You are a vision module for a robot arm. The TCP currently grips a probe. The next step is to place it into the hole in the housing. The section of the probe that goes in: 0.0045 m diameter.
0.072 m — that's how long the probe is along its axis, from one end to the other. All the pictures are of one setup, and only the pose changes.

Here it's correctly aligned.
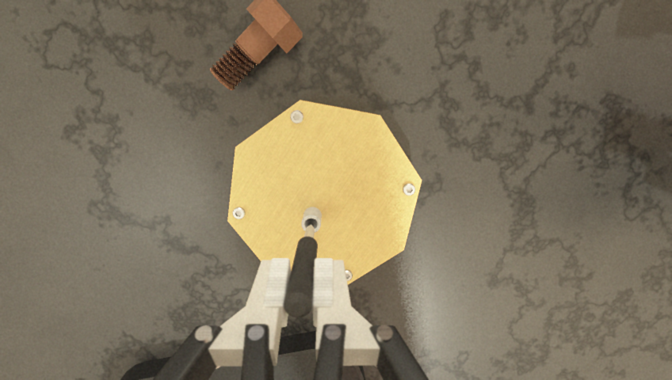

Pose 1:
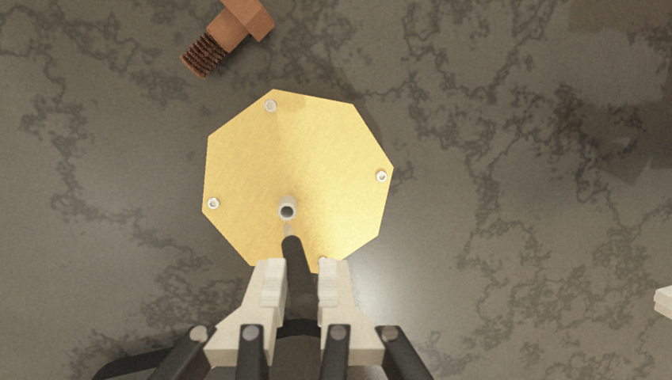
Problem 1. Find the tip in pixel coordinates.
[286, 222]
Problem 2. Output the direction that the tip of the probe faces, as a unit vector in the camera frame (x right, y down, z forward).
[-0.23, -0.29, 0.93]
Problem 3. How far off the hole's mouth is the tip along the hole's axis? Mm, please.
6 mm
